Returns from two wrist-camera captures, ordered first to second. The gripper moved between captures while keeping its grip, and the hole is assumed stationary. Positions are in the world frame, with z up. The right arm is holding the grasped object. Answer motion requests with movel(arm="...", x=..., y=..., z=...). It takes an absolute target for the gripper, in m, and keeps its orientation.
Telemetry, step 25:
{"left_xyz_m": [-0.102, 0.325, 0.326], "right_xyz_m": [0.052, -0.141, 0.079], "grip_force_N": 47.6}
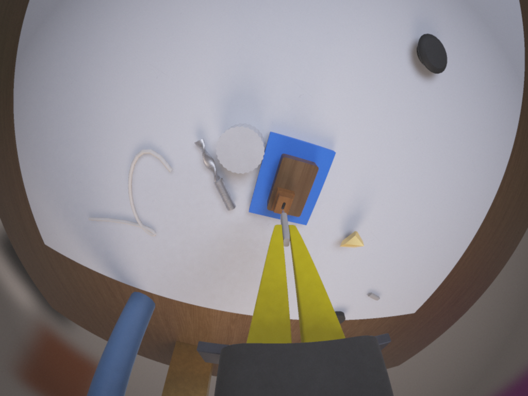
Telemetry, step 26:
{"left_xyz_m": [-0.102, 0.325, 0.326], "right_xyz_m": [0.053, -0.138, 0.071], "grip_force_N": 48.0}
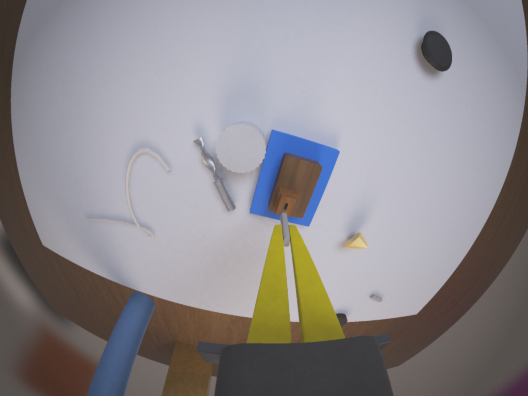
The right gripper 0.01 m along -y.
movel(arm="right", x=0.053, y=-0.148, z=0.071)
